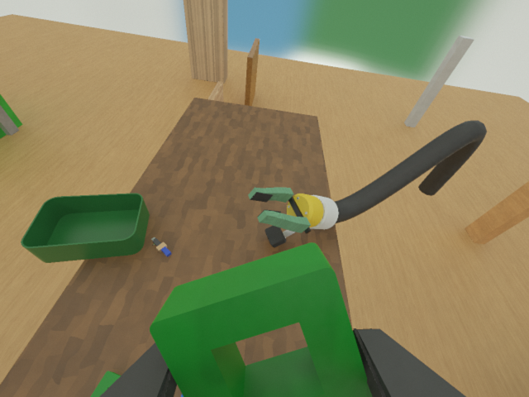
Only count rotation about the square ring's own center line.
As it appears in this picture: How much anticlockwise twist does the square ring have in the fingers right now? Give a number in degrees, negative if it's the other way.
16.0

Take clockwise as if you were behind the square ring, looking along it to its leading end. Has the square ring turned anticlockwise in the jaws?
yes

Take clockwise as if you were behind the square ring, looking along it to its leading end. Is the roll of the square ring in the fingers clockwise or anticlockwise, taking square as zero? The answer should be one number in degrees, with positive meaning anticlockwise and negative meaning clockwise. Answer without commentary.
16.0

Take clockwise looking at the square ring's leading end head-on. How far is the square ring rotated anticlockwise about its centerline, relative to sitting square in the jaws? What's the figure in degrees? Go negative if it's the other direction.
-16.0
